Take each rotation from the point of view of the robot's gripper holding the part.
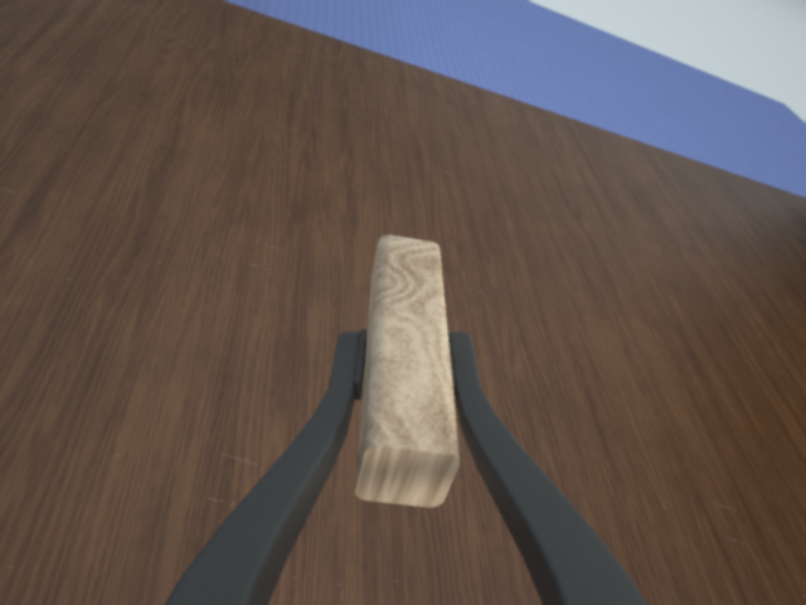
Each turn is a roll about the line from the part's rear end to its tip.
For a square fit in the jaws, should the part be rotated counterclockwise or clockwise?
counterclockwise

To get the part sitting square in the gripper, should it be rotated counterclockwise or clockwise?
counterclockwise
